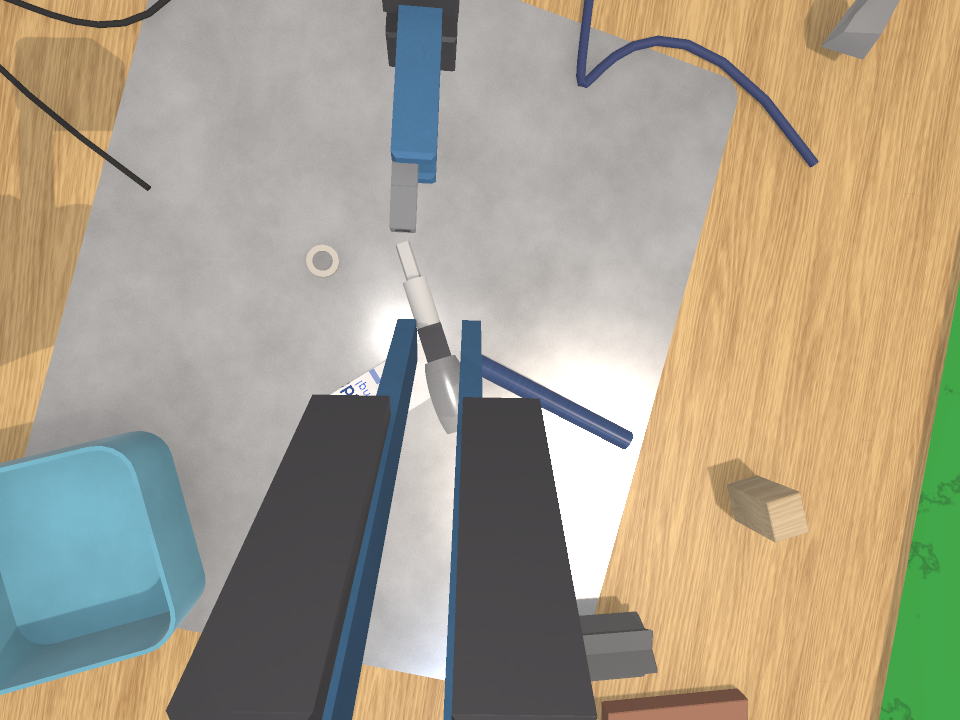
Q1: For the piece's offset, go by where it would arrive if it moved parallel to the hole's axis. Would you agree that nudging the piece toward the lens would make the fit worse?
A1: Yes
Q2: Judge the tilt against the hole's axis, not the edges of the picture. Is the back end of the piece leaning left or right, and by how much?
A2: Right, 20°
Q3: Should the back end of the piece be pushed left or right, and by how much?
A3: Left, 20°
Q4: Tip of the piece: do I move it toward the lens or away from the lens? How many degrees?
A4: Toward the lens, 3°
